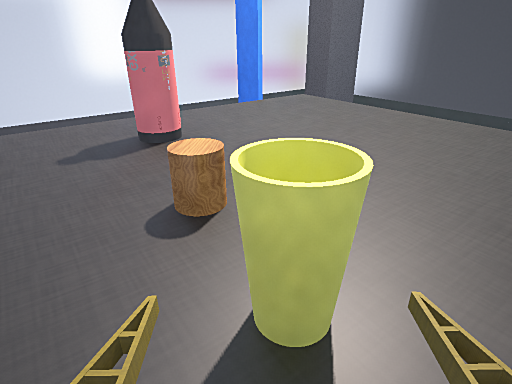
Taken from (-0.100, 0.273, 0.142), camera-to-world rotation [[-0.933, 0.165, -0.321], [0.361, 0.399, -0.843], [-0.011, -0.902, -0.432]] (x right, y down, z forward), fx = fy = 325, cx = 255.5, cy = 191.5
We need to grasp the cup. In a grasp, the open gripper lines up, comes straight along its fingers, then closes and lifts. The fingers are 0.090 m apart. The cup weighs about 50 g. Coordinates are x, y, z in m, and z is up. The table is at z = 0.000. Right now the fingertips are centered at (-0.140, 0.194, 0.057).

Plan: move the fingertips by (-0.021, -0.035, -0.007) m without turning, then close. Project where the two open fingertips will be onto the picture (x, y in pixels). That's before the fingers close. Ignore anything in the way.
(198, 251) and (386, 249)

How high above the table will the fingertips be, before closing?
0.050 m

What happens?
It's held firmly, and lifts cleanly.
